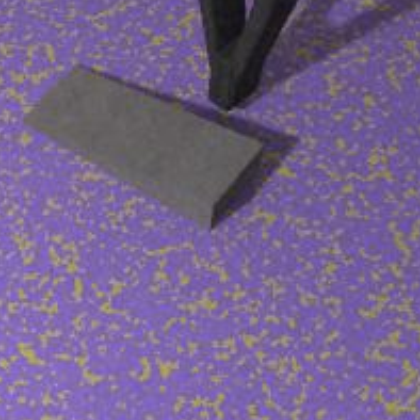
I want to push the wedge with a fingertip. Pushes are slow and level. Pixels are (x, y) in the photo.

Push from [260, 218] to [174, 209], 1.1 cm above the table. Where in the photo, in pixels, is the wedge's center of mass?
[163, 150]

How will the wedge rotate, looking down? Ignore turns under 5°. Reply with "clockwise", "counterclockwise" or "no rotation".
clockwise
